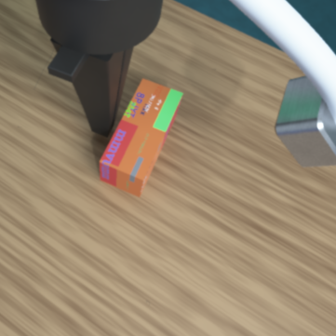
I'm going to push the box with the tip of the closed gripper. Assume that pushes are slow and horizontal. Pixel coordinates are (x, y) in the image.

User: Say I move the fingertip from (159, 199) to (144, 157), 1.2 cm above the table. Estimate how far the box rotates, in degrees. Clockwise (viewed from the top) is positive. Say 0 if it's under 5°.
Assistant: 17
